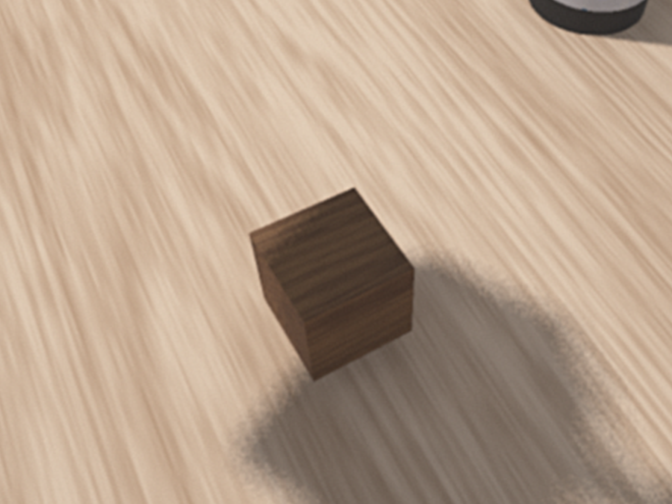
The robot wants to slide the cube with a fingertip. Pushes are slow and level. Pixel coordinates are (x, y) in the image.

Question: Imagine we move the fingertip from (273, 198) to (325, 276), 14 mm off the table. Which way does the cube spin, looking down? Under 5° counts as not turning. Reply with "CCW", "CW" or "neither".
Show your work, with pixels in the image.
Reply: In the image, it goes mostly down.
The center of mass is at (334, 284). Projected to the push's height, it's at (335, 293).
The push's line passes through the center of mass.
Pushing down, through the center of mass, slides it with almost no turn.
Answer: neither
